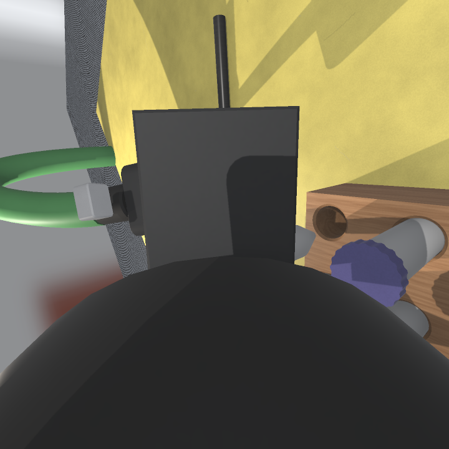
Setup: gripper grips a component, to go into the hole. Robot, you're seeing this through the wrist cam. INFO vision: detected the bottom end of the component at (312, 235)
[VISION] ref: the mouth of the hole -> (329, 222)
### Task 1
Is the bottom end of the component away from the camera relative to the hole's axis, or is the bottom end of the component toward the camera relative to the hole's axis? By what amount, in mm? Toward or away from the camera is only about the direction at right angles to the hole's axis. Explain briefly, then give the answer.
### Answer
Leading end at (312, 235), hole at (329, 222)
Gap along the axis ≈ 7.2 mm
Pushed straight in, it lands at (318, 233)
Its miss has a component of 14.4 px away from the camera
Scale that way ≈ 1.21 px/mm
Offset = 14.4 / 1.21 = 11.9 mm
=> Away, 11.9 mm
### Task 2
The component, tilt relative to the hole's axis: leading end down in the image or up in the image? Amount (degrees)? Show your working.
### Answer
Leading end at (312, 235)
10 mm back along its center line: (304, 238)
If it were straight, that would be at (303, 238)
The difference has a component of 0.4 px up in the image
At about 1.46 px/mm, that's 0.4 / 1.46 = 0.3 mm
Its back end leans asin(0.3 / 10) = 2° that way, so its leading end points down in the image
=> Down, 2 degrees
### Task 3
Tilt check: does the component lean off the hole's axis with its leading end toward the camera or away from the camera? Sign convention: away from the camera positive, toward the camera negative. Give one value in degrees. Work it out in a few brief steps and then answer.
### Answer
If it were straight, the component would be seen about 38° from end-on
It's seen about 34° from end-on
Its back end leans 38 - 34 = 4° toward the camera, so its leading end points away from the camera
=> +4
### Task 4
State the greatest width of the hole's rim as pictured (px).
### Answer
34 px
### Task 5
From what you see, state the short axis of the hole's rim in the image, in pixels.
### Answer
30 px
